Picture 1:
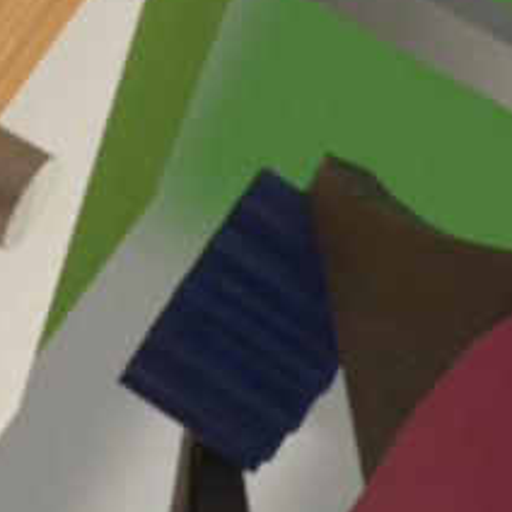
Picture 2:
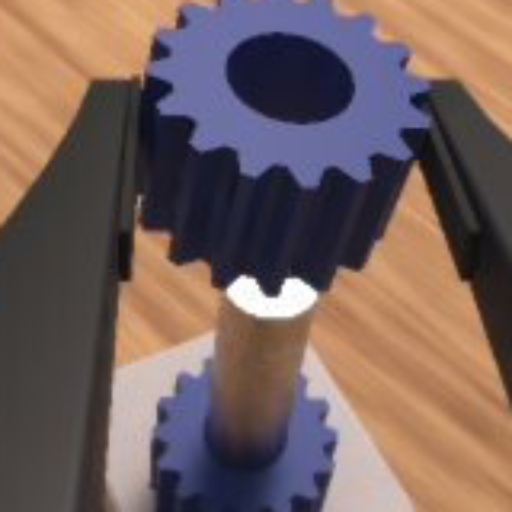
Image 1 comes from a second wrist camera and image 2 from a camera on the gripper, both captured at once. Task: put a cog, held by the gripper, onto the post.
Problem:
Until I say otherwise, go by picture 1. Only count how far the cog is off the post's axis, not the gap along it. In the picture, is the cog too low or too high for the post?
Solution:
It's too high in the picture.

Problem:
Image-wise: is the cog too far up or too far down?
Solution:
Too far up

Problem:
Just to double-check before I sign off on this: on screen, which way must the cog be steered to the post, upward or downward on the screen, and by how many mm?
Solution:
Downward, 2 mm

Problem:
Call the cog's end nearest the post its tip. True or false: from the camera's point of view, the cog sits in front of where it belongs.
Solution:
True

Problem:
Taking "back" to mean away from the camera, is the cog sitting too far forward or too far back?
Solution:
too far forward

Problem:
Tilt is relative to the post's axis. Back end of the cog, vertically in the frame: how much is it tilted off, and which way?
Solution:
5°, down

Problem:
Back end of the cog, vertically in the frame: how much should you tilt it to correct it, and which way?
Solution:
5°, up

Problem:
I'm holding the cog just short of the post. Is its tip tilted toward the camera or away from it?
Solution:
Toward the camera.
